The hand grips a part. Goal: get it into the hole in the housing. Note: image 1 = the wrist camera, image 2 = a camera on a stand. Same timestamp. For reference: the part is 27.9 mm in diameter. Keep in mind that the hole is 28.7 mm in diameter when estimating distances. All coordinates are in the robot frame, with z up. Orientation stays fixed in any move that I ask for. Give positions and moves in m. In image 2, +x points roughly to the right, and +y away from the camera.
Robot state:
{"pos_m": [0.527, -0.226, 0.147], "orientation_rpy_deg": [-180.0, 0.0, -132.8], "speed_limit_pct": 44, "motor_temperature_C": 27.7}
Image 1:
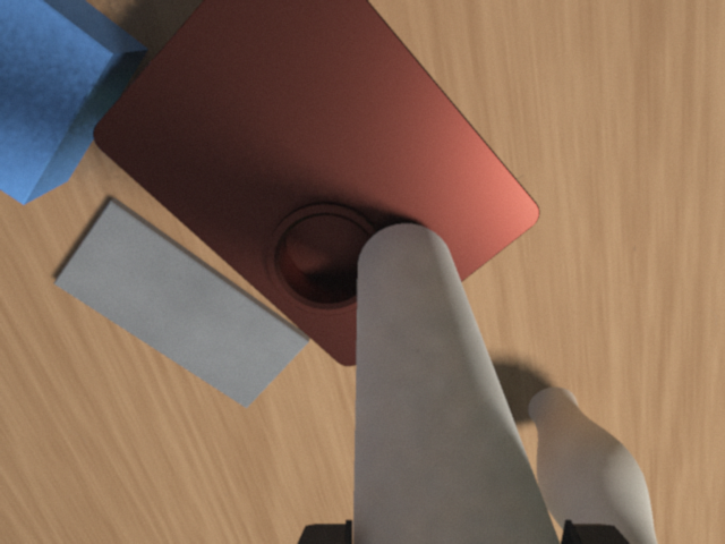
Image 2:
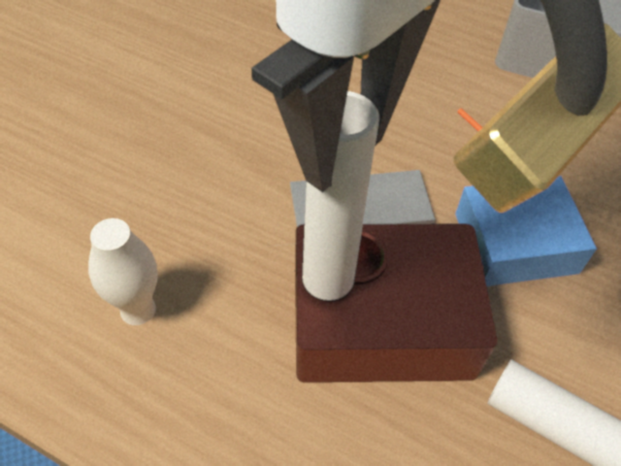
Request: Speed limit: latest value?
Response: 44%
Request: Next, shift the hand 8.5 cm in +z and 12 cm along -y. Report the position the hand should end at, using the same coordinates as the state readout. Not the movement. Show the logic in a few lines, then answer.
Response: Now at [0.527, -0.226, 0.147]
Move by [0.000, -0.120, 0.085]
x: 0.527 + 0.000 = 0.527
y: -0.226 - 0.120 = -0.346
z: 0.147 + 0.085 = 0.232
So: [0.527, -0.346, 0.232]
